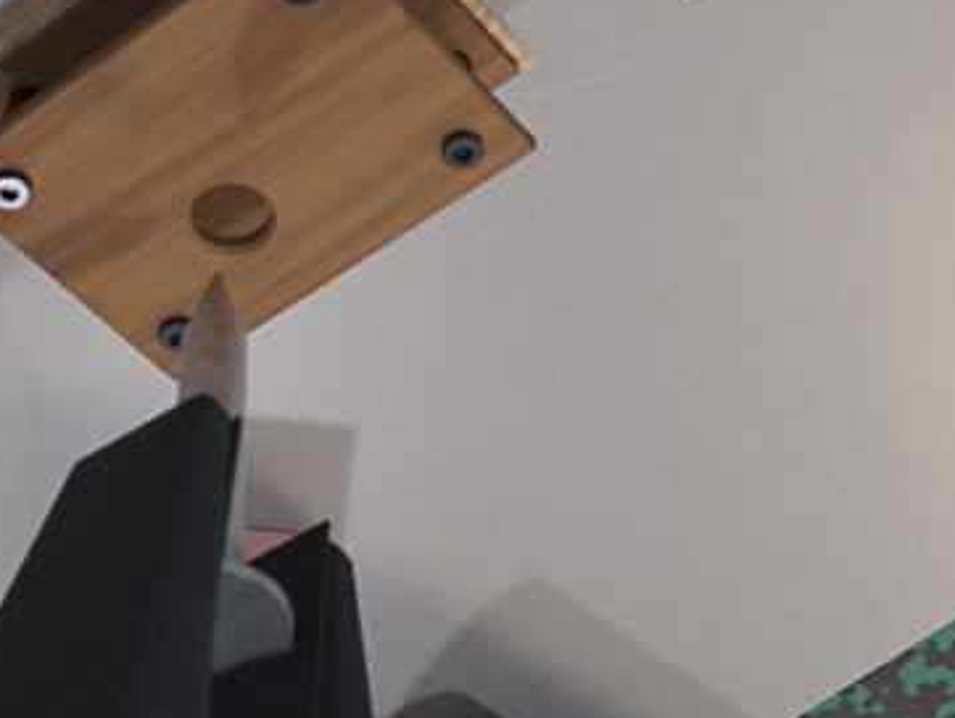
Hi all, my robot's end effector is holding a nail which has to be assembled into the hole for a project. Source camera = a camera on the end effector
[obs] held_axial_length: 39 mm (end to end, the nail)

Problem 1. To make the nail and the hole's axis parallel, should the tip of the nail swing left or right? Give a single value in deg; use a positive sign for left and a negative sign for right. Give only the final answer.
0
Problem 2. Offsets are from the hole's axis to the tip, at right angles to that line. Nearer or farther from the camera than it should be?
nearer
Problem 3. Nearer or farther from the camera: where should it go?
farther
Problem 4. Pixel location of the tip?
x=217, y=275
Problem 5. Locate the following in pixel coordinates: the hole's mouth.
x=230, y=219
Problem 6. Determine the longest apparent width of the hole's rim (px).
82 px
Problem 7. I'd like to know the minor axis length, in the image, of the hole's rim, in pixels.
64 px
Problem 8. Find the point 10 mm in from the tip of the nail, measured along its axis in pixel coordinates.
x=214, y=351
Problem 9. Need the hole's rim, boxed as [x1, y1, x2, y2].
[189, 187, 271, 251]
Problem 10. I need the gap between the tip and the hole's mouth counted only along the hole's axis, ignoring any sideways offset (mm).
12.1 mm
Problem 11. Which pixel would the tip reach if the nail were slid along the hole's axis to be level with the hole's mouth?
x=221, y=190
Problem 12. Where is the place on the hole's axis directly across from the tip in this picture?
x=226, y=305
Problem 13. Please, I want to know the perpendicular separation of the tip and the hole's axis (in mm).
3.9 mm
